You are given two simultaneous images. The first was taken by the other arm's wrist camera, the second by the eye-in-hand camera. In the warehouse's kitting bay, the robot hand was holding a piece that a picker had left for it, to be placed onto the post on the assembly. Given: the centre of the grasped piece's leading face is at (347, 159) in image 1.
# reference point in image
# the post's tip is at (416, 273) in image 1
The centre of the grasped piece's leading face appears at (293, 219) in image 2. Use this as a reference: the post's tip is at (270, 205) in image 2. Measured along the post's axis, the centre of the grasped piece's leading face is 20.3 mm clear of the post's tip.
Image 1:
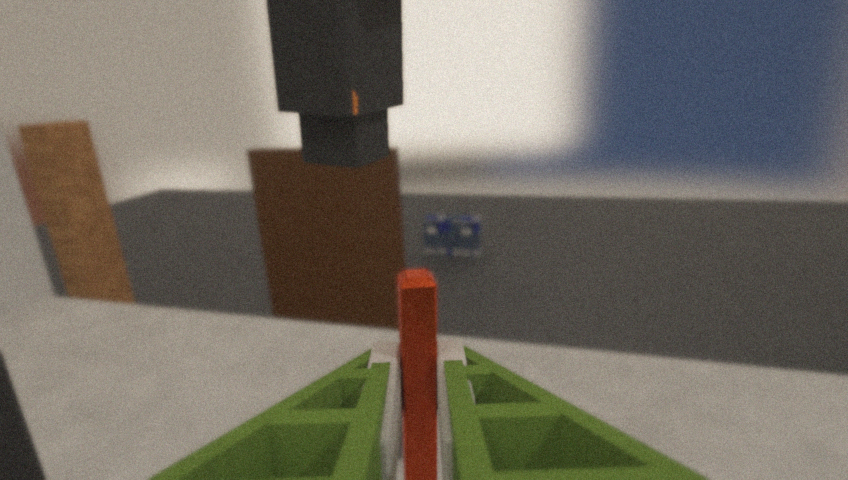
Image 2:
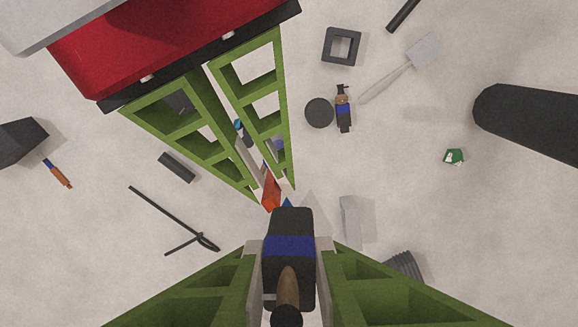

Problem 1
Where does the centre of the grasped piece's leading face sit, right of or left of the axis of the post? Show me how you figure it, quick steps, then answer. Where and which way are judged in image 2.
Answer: Leading end at (293, 219), post at (270, 205)
Gap along the axis ≈ 20.3 mm
Pushed straight on, it lands at (293, 195)
Its miss has a component of 22.0 px right
Scale that way ≈ 2.36 px/mm
Offset = 22.0 / 2.36 = 9.3 mm
=> right

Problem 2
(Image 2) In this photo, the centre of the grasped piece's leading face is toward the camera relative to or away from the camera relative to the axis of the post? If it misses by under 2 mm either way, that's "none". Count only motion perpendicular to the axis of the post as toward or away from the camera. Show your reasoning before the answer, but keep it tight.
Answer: Image 2: leading end at (293, 219), post at (270, 205)
Image 1: leading end at (347, 159), post at (416, 273)
Let g be the gap along the axis, d the offset away from image 2's camera, and s the offset to the right in image 2
s ≈ 9.3 mm
In image 2 it looks 3.8 mm out along the axis: 0.46 g + 0.89 d - 0.06 s = 3.8
In image 1 it looks 18.7 mm out along the axis: 0.93 g + 0.32 d + 0.19 s = 18.7
Solving: g = 20.1 mm, d = -5.5 mm
=> toward

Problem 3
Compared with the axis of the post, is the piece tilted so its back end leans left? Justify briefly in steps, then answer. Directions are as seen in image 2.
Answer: Leading end at (293, 219)
30 mm back along its center line: (289, 268)
If it were straight, that would be at (293, 272)
The difference has a component of 3.7 px left
At about 3.56 px/mm, that's 3.7 / 3.56 = 1.0 mm
Its back end leans asin(1.0 / 30) = 2° that way, so its leading end points right
=> yes

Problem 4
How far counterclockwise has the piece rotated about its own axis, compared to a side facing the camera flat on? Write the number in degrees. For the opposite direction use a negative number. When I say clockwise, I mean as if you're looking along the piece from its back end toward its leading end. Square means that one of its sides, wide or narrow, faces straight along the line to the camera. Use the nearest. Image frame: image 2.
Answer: 4

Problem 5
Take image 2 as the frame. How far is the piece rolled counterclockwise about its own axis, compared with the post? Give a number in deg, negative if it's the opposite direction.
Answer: -33

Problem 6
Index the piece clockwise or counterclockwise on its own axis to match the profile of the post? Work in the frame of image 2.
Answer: counterclockwise

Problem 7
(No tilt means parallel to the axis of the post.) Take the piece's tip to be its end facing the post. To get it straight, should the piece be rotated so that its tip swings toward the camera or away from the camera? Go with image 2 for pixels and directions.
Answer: Toward the camera

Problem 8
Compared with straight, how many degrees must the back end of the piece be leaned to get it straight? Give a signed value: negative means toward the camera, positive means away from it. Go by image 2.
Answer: +2°
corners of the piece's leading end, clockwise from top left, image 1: (300, 162), (337, 150), (391, 155), (358, 168)
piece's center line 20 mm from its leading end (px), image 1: (339, 25)
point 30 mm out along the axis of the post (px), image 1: (413, 95)
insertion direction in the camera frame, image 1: [0.01, 0.95, 0.31]
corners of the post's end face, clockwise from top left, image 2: (262, 204), (271, 198), (278, 207), (268, 213)
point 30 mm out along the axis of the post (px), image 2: (264, 246)
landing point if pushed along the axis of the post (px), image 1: (354, 274)
